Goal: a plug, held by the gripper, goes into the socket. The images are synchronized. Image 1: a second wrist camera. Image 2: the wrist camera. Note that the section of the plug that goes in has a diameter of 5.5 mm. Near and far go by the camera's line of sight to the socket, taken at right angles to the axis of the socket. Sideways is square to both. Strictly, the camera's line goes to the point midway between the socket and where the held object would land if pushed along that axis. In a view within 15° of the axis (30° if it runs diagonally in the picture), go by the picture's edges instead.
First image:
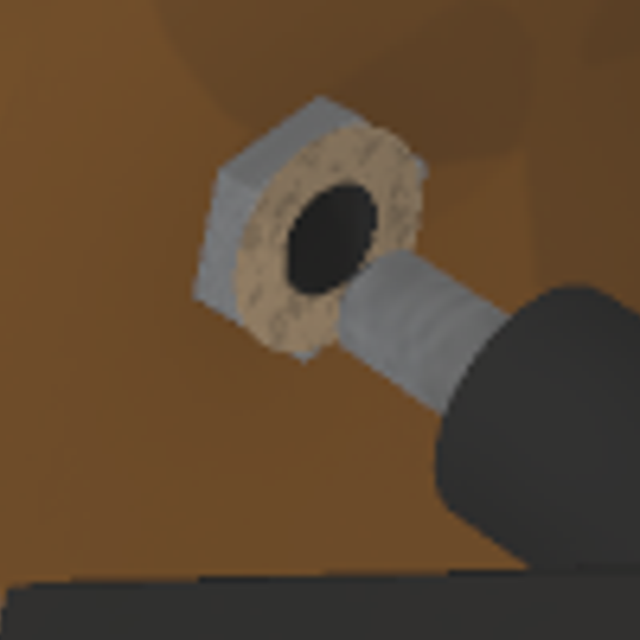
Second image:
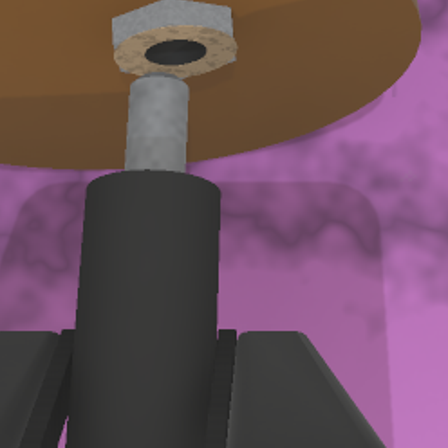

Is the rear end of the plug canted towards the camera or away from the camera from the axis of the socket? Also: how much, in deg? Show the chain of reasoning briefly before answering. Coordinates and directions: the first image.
If it were straight, the plug would be seen about 50° from end-on
It's seen about 55° from end-on
Its rear end leans 55 - 50 = 5° away from the camera, so its tip points towards the camera
=> Away, 5°
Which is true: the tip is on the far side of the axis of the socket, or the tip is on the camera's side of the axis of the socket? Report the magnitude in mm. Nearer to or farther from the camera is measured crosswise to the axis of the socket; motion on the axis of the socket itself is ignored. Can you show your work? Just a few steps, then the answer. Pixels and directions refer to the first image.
The first image: tip at (368, 293), socket at (330, 239)
The second image: tip at (160, 80), socket at (175, 52)
Let g be the gap along the axis, d the offset away from the first image's camera, and s the offset downward in the first image
s ≈ 1.4 mm
In the first image it looks 2.9 mm out along the axis: 0.75 g + 0.66 d = 2.9
In the second image it looks -1.7 mm across the axis (right is positive): -0.82 d - 0.57 s = -1.7
Solving: g = 2.9 mm, d = 1.1 mm
=> Far side, 1.1 mm
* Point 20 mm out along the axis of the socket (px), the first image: (622, 402)
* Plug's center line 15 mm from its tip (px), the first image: (590, 443)
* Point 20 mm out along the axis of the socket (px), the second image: (190, 257)
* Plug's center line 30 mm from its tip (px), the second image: (141, 411)
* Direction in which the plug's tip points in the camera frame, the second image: [0.00, -0.87, 0.49]
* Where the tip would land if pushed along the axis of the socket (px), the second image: (158, 51)
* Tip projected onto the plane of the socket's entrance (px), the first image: (328, 270)
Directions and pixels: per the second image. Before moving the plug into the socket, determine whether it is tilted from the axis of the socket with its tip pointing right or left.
Right
